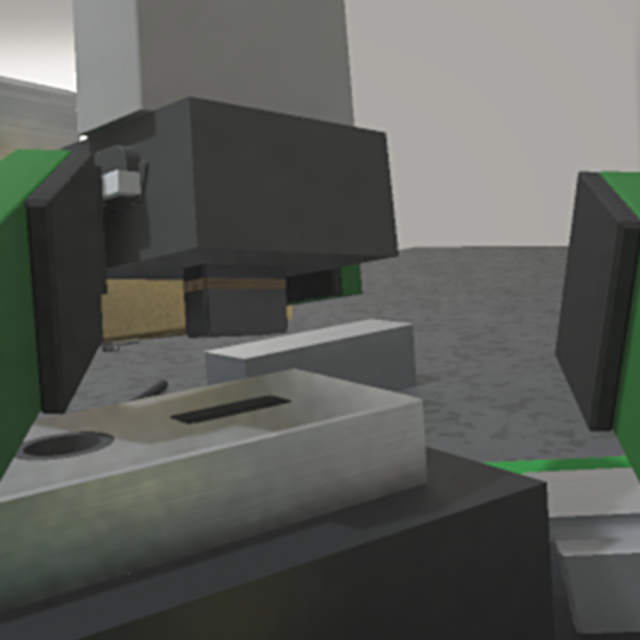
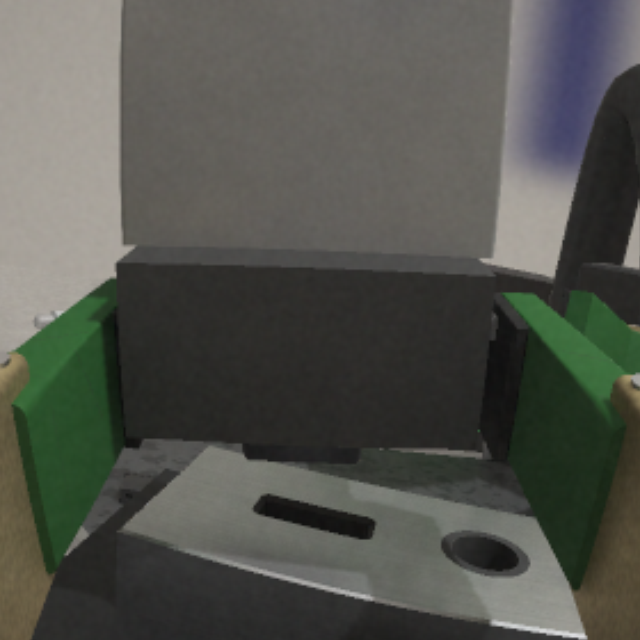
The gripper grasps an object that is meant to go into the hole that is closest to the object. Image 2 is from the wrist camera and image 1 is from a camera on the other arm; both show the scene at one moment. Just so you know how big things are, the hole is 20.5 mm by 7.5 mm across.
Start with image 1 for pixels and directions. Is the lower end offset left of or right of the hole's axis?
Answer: right
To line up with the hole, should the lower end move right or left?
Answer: left
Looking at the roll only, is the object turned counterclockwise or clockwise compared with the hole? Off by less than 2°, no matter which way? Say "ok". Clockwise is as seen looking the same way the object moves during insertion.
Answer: counterclockwise
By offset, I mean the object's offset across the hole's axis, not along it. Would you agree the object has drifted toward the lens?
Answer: No
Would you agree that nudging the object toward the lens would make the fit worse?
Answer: No
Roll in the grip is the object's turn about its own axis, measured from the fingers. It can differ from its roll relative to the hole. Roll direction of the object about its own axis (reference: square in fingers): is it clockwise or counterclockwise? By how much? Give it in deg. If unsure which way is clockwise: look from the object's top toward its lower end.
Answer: 0°
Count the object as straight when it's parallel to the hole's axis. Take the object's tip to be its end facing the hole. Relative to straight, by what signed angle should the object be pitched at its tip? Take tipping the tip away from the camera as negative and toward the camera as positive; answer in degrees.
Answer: -11°
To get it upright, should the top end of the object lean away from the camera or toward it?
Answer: toward
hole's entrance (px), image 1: [231, 408]
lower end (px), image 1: [238, 335]
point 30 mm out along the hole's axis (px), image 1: [220, 248]
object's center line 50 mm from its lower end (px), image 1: [222, 81]
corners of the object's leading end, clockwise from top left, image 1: [186, 338], [209, 335], [288, 332], [264, 335]
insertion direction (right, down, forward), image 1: [0.06, 1.00, 0.07]
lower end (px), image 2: [302, 452]
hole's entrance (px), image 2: [314, 516]
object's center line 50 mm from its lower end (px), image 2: [311, 158]
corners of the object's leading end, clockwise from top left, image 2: [249, 440], [356, 444], [358, 464], [245, 460]
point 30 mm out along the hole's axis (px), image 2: [344, 360]
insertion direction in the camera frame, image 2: [-0.17, 0.97, 0.20]
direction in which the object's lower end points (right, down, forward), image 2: [-0.04, 0.94, 0.35]
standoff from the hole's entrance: 13 mm
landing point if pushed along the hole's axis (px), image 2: [290, 517]
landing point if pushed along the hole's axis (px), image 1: [243, 402]
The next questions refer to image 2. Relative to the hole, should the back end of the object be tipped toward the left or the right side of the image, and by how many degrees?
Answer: Toward the right side, 7 degrees
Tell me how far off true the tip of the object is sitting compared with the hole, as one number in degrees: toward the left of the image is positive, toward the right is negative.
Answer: -7°
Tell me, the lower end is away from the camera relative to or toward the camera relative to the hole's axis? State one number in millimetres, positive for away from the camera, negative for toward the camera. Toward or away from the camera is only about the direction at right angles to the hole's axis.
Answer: -2
